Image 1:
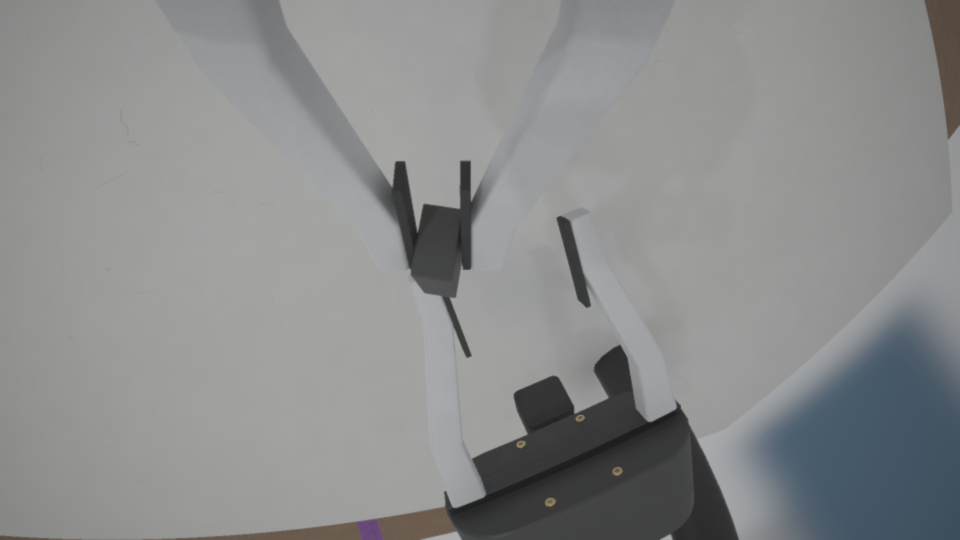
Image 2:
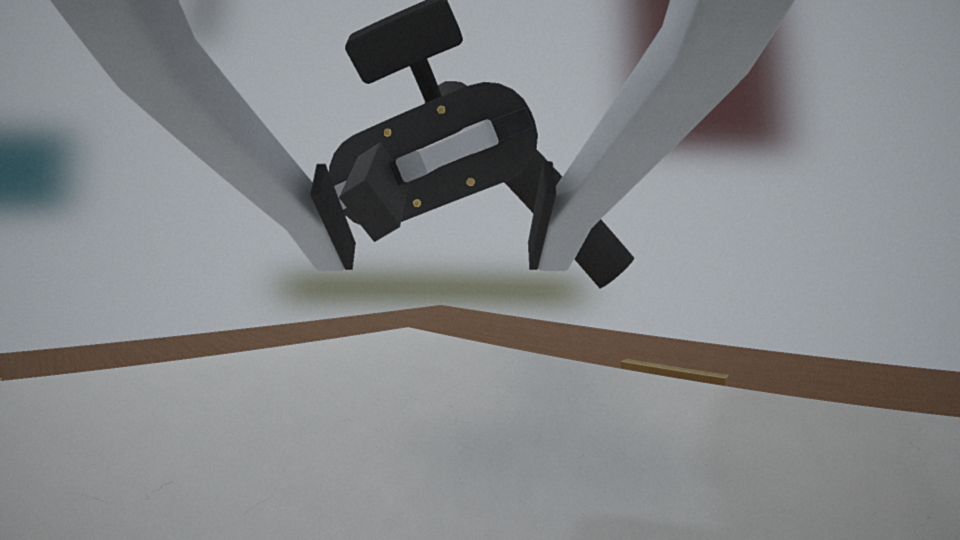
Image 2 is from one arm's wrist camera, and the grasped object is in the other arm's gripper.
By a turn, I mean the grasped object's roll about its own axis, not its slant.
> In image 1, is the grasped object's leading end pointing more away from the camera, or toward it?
Away

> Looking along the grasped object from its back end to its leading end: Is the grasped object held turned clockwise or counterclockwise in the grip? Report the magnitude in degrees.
Clockwise, 9 degrees
